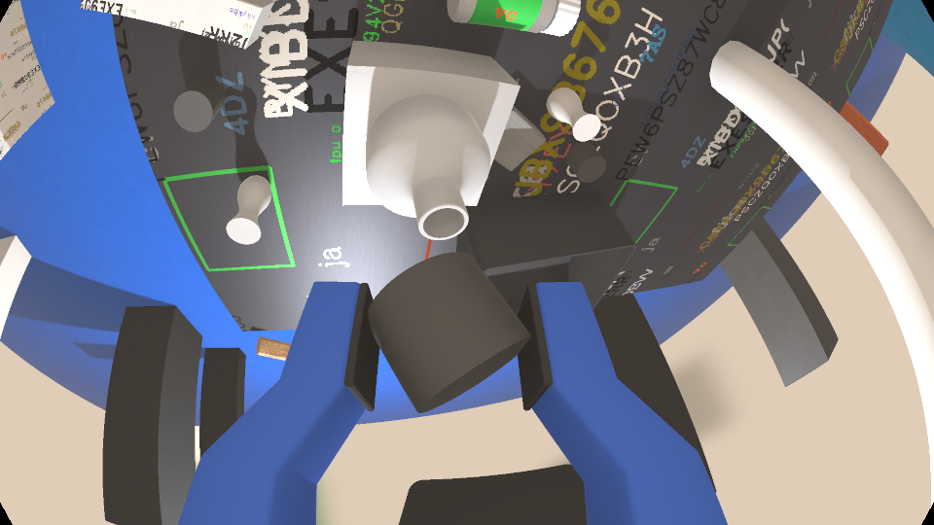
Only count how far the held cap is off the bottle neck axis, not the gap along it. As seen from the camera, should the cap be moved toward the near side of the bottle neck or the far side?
far

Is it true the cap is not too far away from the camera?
Yes

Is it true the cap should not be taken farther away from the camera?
No

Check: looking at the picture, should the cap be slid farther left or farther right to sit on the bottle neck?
Farther right

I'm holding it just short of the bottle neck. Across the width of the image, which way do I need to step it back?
To the right.

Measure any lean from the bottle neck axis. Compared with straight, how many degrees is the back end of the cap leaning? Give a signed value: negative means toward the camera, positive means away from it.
+8°

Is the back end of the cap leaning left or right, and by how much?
Right, 19°

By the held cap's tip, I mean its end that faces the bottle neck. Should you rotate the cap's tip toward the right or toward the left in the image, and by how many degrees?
Toward the right, 19°

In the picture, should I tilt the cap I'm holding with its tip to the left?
No
